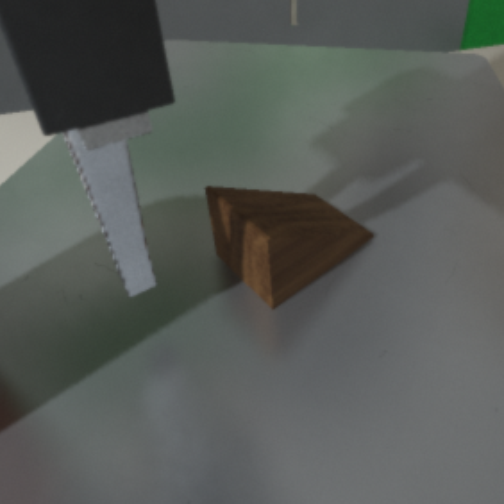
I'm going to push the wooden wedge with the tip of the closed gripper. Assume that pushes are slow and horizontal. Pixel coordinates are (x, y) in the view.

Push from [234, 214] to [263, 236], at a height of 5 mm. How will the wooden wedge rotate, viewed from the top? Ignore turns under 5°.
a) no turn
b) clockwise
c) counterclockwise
a
